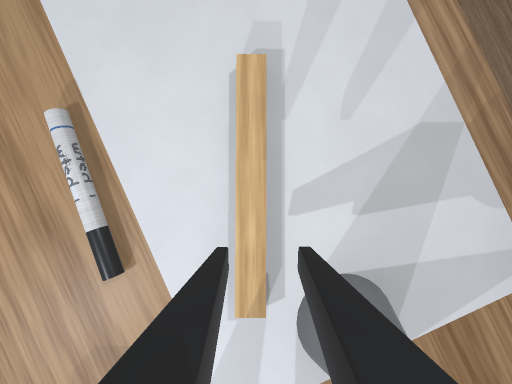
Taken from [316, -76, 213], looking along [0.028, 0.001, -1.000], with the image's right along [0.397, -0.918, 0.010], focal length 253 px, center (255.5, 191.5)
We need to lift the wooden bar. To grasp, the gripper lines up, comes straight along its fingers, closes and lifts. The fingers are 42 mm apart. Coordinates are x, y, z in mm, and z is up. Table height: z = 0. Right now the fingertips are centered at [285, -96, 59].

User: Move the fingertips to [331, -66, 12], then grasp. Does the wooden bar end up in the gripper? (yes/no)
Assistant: yes

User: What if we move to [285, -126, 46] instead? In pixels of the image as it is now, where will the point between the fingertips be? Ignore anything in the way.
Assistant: [304, 271]

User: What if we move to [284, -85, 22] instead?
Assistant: [246, 241]

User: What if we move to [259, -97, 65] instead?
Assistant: [246, 303]

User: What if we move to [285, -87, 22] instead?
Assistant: [250, 241]

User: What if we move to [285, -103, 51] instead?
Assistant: [273, 259]

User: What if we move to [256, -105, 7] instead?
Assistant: [256, 280]
